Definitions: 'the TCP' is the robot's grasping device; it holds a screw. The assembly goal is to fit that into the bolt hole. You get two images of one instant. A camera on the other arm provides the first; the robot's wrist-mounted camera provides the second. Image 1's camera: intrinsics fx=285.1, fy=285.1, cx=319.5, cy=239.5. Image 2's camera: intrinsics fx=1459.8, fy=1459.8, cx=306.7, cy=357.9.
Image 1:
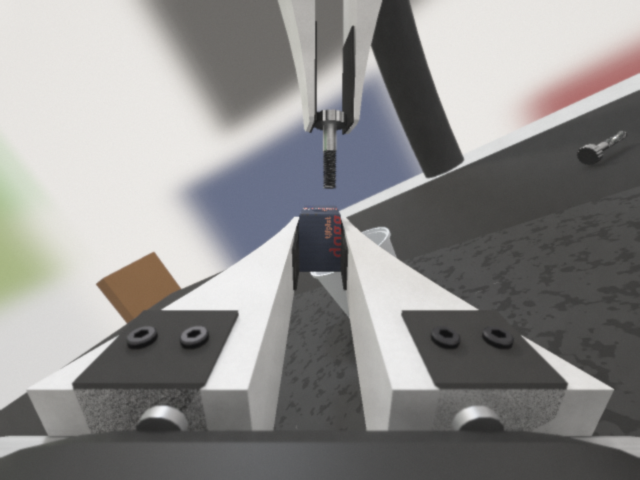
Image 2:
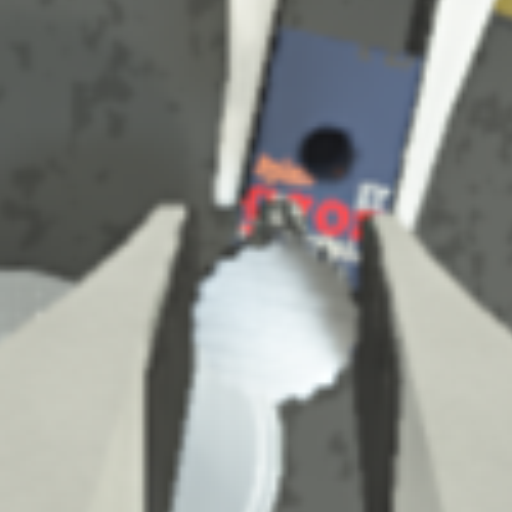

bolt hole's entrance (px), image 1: (320, 210)
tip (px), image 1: (329, 188)
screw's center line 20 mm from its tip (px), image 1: (329, 141)
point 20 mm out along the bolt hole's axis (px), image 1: (320, 160)
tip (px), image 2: (279, 222)
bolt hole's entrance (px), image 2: (327, 154)
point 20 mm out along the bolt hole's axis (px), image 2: (338, 171)
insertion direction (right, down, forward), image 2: [-0.04, -0.22, 0.97]
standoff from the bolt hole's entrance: 8.9 mm
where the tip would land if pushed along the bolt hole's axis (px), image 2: (277, 212)
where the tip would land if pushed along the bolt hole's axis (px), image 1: (329, 208)

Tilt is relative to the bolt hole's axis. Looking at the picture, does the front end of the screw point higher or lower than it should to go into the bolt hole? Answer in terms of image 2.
higher

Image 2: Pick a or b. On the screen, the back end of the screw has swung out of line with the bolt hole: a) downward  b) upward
a

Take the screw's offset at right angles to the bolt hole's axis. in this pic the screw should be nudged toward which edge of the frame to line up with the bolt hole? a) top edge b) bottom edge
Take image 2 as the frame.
a

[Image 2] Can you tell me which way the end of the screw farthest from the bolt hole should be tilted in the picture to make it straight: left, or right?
Right
